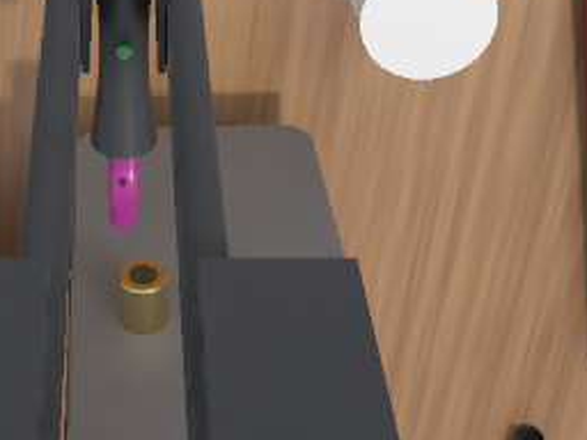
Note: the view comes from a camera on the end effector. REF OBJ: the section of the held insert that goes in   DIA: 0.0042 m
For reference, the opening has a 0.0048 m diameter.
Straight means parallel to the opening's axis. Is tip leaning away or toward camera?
away

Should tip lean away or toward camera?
toward

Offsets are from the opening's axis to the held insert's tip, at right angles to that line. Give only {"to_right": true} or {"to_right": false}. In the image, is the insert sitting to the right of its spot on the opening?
{"to_right": false}

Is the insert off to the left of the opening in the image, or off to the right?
It's off to the left.

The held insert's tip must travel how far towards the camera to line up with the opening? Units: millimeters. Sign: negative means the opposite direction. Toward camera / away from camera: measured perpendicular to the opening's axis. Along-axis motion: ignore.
-2

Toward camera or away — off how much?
2 mm toward the camera.

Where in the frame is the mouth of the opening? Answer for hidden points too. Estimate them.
[142, 274]

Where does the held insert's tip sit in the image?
[123, 220]

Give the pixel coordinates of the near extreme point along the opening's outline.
[143, 284]

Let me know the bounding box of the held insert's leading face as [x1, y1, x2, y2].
[110, 211, 137, 229]

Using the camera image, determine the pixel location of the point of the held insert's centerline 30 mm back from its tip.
[123, 61]

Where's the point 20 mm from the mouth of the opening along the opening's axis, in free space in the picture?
[141, 171]

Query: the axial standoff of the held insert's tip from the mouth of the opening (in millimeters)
12 mm

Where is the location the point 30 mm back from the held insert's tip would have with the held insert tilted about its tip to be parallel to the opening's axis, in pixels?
[120, 52]

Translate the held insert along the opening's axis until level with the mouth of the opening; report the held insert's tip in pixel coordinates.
[124, 284]

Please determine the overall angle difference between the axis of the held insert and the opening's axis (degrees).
4°
